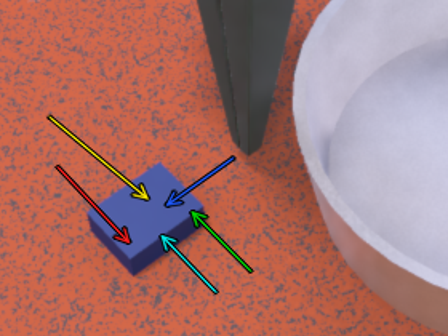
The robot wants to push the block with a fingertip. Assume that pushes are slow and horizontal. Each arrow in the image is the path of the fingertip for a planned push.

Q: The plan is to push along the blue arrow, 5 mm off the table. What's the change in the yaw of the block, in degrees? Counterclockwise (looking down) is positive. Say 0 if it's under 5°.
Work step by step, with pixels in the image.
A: The push goes from (233, 158) to (167, 204).
In the image, it goes mostly left.
The center of mass is at (146, 218).
The push's line passes through the center of mass.
Pushing left, through the center of mass, slides it with almost no turn.
Answer: 0
